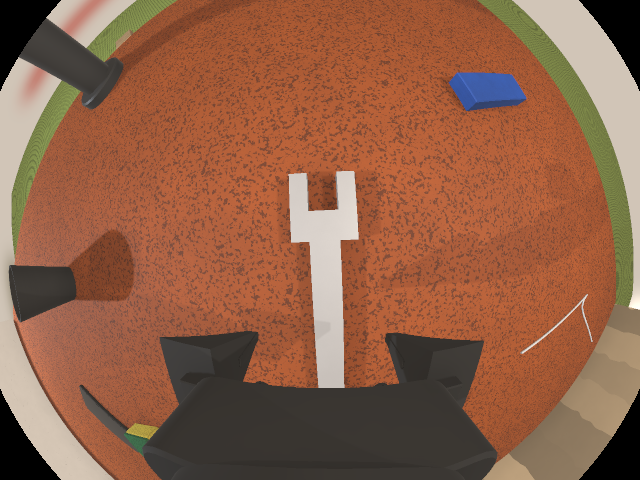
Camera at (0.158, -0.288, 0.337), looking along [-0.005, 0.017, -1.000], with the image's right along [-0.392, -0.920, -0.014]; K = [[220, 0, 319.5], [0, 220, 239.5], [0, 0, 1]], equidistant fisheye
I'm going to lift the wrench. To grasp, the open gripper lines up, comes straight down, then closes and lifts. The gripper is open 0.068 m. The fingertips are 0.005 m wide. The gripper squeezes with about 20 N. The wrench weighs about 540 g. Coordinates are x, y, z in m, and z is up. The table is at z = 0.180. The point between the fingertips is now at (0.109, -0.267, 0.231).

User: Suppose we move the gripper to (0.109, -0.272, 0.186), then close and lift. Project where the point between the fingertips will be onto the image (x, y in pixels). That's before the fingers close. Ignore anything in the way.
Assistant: (328, 308)

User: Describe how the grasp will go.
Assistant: It's held firmly, and lifts cleanly.
